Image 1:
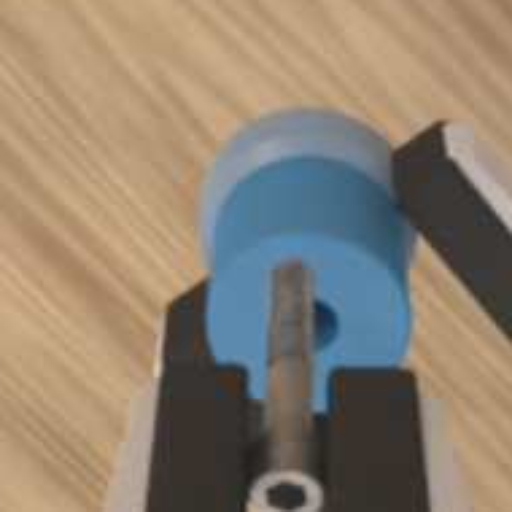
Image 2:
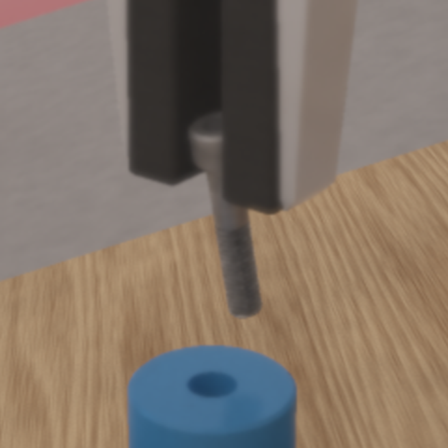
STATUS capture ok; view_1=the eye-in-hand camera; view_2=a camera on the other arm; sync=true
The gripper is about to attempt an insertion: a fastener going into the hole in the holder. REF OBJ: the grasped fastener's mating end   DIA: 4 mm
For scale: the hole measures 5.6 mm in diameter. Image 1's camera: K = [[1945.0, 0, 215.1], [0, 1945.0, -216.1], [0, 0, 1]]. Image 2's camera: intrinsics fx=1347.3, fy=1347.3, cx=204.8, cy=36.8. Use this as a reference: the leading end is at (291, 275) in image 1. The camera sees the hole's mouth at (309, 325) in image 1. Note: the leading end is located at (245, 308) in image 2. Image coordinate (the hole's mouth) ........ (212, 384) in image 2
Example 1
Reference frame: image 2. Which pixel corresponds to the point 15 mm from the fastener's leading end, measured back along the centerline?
(228, 196)
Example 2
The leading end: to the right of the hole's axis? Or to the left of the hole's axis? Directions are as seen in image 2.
right
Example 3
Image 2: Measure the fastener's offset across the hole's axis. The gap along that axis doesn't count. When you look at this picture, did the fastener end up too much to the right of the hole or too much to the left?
right
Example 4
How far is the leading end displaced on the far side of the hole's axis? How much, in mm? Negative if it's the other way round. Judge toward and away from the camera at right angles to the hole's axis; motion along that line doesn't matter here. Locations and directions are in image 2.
8
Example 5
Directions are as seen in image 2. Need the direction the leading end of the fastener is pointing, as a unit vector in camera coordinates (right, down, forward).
[0.14, 0.90, 0.41]
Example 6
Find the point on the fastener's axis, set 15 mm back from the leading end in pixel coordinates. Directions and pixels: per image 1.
(288, 406)
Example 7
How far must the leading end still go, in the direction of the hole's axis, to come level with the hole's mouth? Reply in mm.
5 mm
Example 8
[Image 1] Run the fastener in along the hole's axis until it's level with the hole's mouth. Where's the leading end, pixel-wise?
(291, 243)
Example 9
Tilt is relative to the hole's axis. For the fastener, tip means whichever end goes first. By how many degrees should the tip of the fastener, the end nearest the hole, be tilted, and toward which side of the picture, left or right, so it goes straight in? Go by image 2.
8° to the left
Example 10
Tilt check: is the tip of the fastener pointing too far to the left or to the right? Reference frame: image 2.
right
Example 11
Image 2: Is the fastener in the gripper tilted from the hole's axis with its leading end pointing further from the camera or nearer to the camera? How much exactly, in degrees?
9 degrees further
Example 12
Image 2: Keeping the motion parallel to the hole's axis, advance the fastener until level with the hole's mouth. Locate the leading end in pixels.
(245, 350)
